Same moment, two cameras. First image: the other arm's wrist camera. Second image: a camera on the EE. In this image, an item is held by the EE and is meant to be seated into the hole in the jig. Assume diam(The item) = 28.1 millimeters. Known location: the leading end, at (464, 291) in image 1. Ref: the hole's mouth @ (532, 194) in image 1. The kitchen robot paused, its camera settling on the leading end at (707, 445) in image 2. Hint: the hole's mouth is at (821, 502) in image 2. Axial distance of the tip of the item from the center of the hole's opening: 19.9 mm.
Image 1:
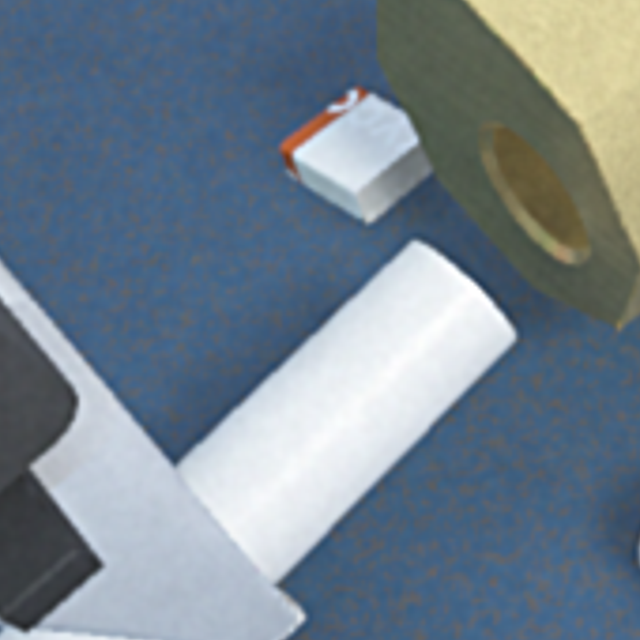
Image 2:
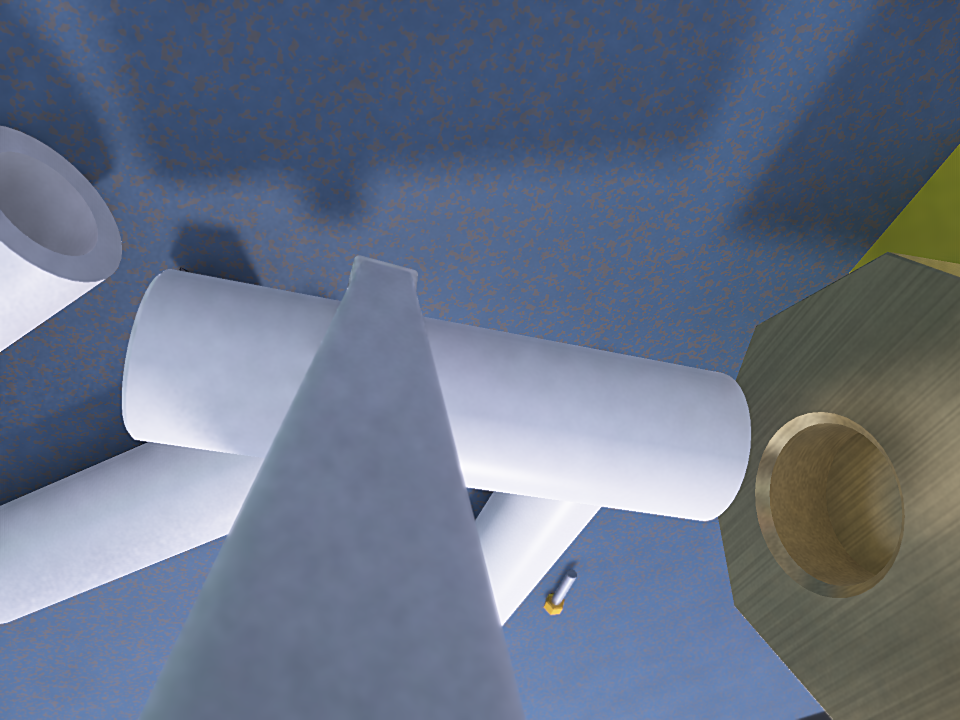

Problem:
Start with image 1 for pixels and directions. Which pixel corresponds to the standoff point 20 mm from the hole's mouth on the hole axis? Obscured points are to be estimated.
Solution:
(451, 250)
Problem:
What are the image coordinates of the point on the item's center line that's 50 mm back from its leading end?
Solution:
(271, 480)
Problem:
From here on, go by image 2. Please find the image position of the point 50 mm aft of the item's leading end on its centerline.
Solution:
(450, 403)
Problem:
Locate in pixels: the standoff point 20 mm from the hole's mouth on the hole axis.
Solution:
(736, 503)
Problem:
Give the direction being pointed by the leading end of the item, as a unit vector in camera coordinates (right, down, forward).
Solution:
[0.97, 0.17, 0.19]
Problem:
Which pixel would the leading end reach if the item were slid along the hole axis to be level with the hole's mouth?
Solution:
(788, 447)
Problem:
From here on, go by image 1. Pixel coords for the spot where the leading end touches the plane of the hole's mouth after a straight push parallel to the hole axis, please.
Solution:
(542, 235)
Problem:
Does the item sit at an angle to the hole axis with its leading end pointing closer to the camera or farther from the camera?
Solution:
Closer
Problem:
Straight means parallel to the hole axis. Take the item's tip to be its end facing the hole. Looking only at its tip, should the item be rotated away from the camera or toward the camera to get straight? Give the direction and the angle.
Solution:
Away from the camera, 7°
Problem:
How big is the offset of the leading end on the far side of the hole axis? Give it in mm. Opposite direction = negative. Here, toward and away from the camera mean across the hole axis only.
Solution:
10.0
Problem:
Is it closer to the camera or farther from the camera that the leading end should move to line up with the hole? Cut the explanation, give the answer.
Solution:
Closer
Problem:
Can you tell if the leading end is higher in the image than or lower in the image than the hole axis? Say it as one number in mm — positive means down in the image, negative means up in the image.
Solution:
7.9
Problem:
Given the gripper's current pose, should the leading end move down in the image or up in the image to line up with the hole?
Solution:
Up
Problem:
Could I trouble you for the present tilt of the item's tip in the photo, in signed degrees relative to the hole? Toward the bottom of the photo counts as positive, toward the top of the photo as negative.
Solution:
-9°
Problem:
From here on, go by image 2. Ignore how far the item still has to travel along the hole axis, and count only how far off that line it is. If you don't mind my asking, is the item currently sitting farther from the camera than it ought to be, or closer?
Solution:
farther
